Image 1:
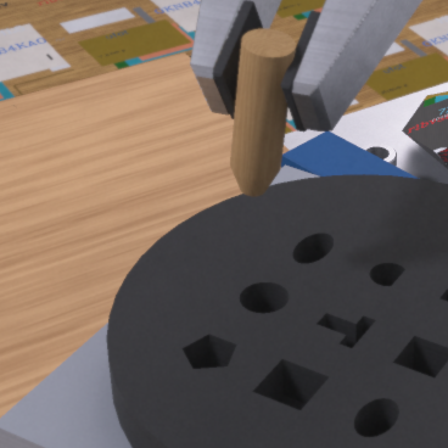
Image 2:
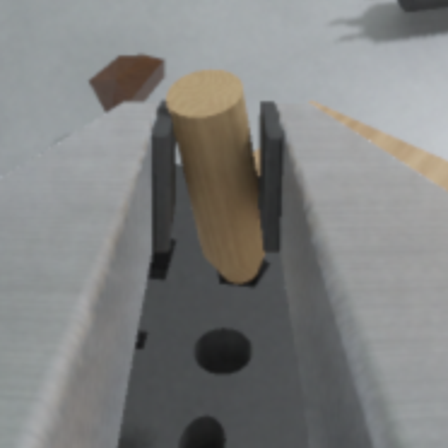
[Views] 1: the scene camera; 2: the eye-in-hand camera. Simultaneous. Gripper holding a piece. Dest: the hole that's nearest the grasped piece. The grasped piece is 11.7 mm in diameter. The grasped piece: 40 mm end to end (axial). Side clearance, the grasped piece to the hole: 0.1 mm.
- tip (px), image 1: (252,188)
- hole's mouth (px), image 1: (264,297)
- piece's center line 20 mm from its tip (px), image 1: (260,118)
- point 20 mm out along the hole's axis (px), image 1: (262,231)
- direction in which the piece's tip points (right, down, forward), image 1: [-0.18, 0.79, 0.58]
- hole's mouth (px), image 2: (223,351)
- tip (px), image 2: (240,270)
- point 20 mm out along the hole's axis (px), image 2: (221,288)
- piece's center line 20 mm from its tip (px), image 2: (224,189)
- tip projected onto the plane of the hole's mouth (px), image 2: (241,364)
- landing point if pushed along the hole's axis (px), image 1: (256,285)
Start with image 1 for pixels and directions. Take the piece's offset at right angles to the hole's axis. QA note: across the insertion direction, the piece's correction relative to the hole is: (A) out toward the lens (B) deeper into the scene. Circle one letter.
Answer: A
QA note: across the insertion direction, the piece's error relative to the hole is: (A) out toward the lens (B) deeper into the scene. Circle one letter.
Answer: B
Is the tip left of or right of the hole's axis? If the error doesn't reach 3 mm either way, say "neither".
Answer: neither
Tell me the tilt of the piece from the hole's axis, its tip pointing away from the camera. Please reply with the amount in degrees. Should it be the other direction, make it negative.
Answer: 3.6
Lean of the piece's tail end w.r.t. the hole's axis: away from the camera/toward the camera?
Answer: toward
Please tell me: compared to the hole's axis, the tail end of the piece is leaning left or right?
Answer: right
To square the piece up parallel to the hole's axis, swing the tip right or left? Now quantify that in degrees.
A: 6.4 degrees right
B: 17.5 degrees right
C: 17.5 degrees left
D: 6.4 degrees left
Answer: A
